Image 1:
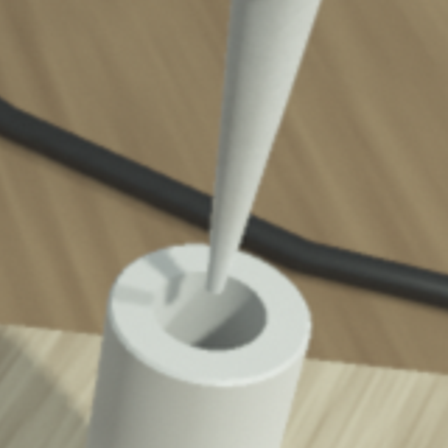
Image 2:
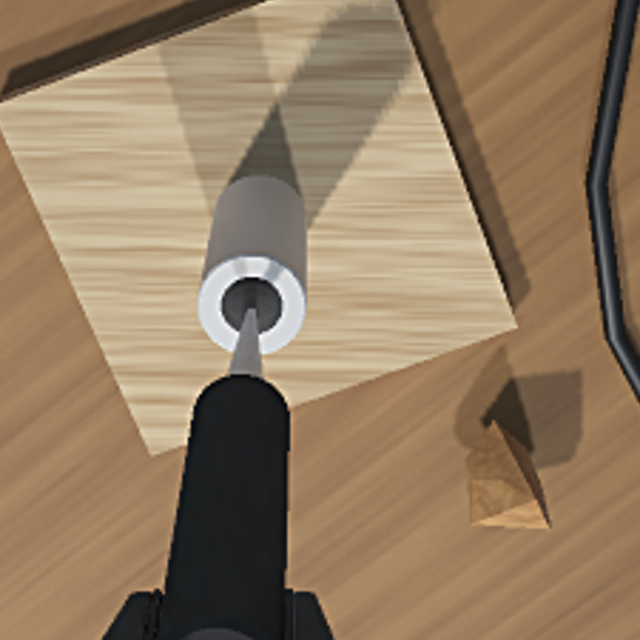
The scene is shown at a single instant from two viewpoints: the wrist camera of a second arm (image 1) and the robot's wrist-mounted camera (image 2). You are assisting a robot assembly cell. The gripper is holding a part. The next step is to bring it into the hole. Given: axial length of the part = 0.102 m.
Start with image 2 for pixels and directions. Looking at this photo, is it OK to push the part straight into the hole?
Yes. It's lined up and straight, so push it straight in.
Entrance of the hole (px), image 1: x=209, y=310
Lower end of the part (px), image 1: x=214, y=287
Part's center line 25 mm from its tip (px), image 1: x=258, y=77
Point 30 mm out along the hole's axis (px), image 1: x=262, y=58
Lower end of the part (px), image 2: x=251, y=312
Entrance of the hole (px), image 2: x=251, y=306
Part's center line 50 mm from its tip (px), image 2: x=238, y=449
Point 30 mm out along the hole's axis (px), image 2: x=244, y=379
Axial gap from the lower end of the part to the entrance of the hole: 3.0 mm
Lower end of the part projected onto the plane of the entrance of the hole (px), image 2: x=251, y=306
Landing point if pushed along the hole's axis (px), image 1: x=209, y=310
